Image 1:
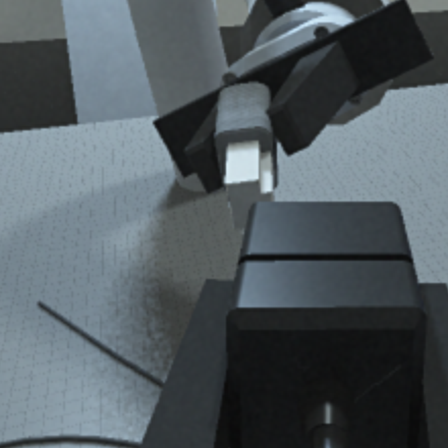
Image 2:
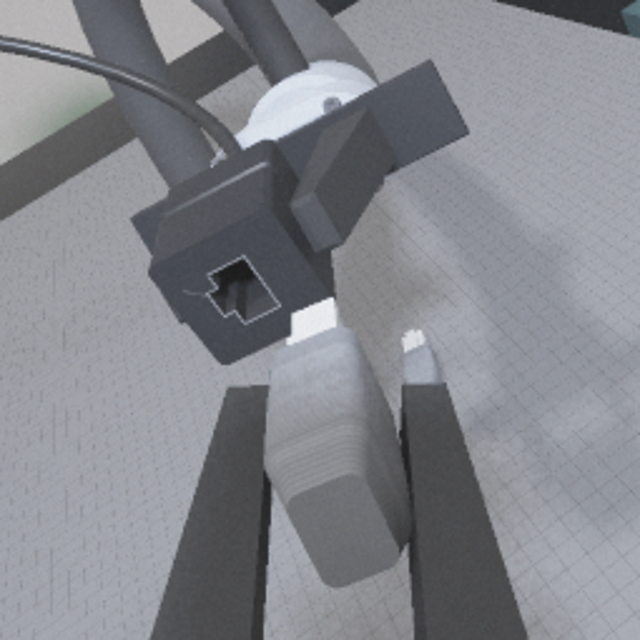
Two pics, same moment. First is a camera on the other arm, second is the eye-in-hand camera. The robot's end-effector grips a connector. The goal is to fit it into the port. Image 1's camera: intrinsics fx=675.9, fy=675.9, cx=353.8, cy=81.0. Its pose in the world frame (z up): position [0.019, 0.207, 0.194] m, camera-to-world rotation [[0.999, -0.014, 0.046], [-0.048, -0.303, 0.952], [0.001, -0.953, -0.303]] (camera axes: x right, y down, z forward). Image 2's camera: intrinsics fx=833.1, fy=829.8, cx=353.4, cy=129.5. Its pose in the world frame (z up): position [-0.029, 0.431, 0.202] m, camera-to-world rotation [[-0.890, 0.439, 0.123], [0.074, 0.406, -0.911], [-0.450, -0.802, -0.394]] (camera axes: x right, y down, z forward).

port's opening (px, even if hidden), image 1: (324, 270)
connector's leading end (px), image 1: (246, 205)
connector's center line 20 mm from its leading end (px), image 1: (247, 151)
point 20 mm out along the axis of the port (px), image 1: (323, 213)
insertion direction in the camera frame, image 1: [0.05, 0.29, -0.96]
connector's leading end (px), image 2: (327, 337)
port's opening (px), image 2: (244, 290)
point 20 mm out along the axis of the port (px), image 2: (239, 366)
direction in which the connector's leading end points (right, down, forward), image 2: [-0.07, -0.23, 0.97]
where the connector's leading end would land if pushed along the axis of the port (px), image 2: (321, 252)
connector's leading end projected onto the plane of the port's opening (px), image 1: (231, 270)
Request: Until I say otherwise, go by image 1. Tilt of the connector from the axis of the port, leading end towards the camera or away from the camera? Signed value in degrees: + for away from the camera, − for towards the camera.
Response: 10
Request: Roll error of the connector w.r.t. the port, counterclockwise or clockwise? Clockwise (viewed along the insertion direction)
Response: clockwise
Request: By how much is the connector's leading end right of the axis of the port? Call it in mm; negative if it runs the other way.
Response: -15.5
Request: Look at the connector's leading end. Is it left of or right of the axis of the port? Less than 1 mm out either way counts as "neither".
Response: left
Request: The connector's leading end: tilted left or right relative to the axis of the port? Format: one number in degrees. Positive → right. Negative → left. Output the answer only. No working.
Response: 6
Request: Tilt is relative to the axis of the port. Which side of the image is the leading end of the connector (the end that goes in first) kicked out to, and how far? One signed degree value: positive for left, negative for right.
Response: -6°
